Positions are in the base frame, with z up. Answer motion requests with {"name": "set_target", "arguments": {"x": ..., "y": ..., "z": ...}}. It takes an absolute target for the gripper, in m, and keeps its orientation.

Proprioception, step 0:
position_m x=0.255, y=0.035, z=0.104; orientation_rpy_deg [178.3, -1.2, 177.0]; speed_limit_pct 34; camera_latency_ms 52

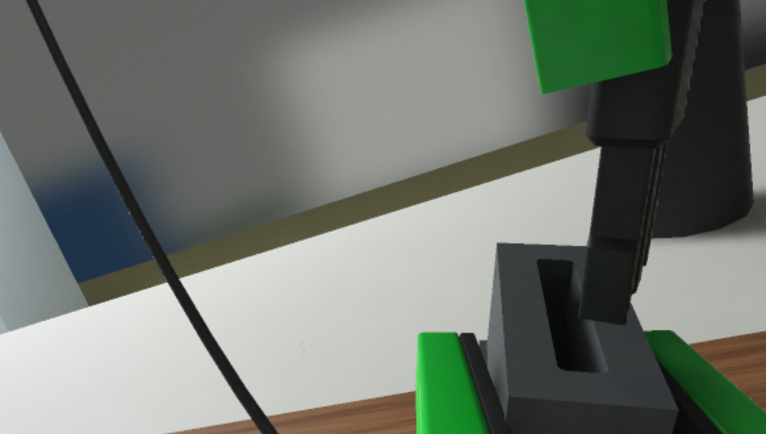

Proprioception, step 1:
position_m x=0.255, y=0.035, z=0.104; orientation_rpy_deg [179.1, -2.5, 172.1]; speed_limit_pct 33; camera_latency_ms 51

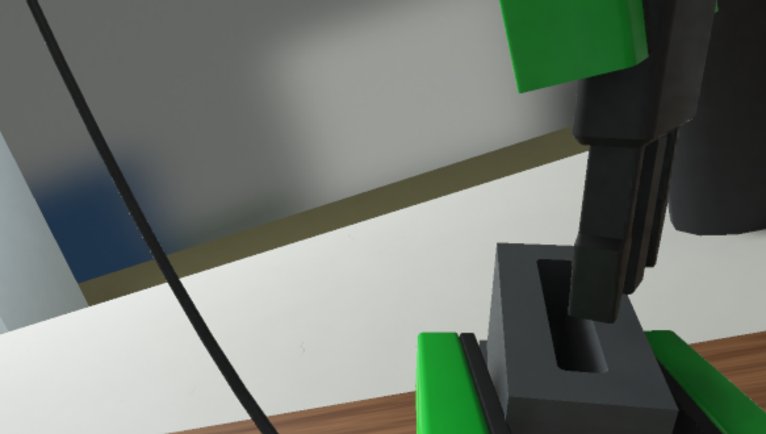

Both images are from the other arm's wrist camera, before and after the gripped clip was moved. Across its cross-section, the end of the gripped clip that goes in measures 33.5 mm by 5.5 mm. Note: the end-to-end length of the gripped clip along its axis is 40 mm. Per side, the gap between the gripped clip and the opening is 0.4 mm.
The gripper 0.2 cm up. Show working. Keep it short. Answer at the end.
Now at x=0.255, y=0.035, z=0.104
Move by x=0.000, y=0.000, z=0.002
x: 0.255 + 0.000 = 0.255
y: 0.035 + 0.000 = 0.035
z: 0.104 + 0.002 = 0.106
Answer: {"name": "set_target", "arguments": {"x": 0.255, "y": 0.035, "z": 0.106}}
